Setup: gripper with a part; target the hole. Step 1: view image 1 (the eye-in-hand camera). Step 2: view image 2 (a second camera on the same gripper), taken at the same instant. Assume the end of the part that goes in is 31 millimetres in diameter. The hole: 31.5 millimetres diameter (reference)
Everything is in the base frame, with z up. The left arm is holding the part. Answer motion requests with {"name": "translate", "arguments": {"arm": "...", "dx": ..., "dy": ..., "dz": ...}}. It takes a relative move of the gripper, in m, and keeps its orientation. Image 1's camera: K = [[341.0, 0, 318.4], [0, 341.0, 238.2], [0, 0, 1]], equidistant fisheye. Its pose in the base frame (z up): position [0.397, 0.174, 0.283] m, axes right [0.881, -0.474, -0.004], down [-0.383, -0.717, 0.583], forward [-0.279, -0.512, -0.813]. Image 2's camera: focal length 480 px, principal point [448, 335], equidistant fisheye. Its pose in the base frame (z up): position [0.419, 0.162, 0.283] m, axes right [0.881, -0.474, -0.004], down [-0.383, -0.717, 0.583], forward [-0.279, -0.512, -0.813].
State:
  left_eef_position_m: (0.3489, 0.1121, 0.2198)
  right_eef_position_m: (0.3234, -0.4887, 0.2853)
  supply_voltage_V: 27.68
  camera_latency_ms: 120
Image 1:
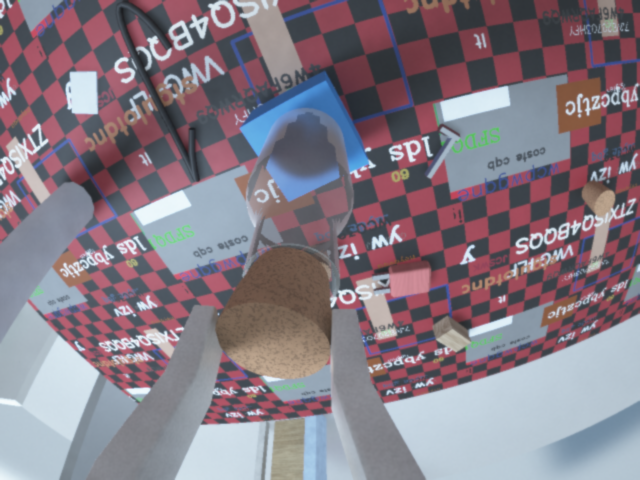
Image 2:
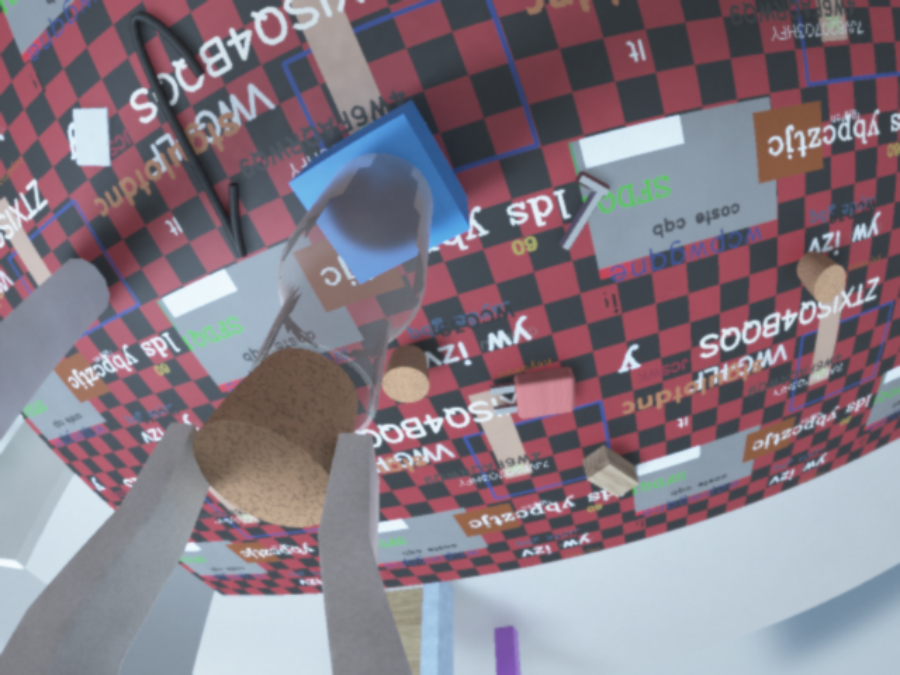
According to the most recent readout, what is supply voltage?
27.68 V

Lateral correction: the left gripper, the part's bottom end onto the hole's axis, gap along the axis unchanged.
{"name": "translate", "arguments": {"arm": "left", "dx": -0.0015, "dy": -0.0030, "dz": 0.0000}}
